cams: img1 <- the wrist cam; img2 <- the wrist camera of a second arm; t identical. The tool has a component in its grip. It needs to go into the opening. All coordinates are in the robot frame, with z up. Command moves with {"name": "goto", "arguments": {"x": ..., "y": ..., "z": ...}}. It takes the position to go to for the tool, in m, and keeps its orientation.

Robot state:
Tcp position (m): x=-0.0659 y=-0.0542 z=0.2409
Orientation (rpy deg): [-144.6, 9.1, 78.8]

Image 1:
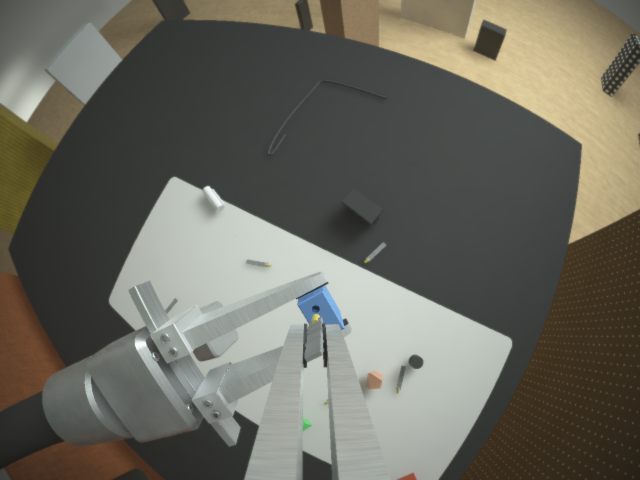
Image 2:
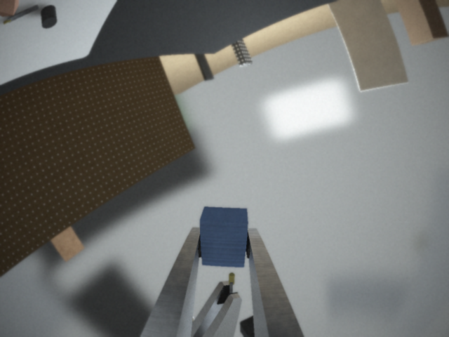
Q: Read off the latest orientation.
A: [-144.6, 9.1, 78.8]
